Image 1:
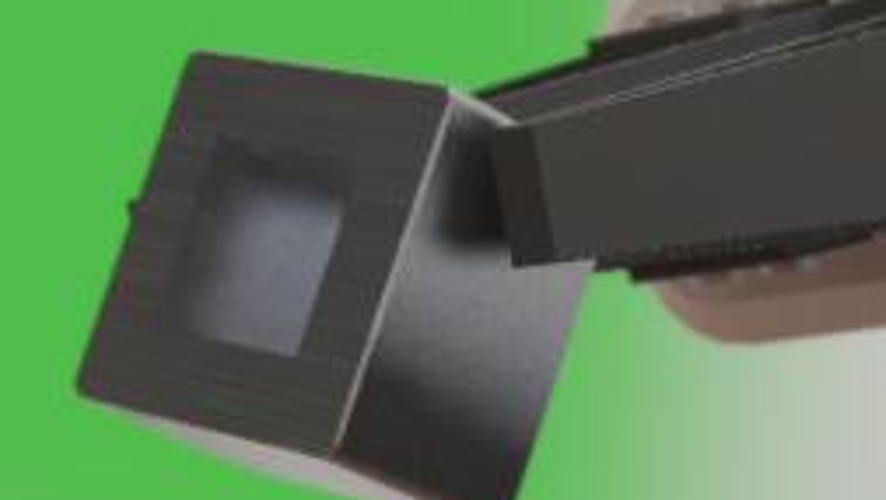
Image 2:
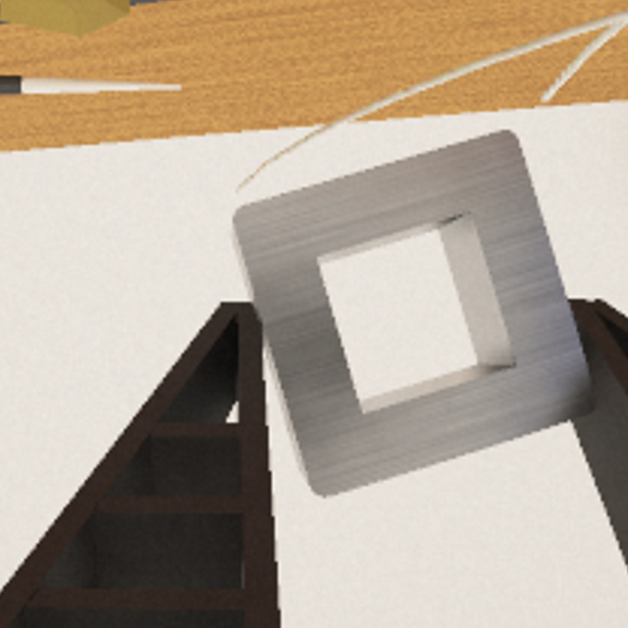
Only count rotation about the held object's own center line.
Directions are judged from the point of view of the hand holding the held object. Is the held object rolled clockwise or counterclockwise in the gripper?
counterclockwise
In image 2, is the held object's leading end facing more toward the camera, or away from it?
away
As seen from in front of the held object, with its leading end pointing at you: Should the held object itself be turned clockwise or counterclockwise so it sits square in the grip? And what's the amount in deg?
16.2 deg counterclockwise
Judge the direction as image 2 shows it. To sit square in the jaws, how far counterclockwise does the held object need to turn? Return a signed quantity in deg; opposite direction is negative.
-16.2
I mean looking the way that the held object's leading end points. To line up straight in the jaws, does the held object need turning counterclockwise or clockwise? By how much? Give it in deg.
16.2 deg clockwise
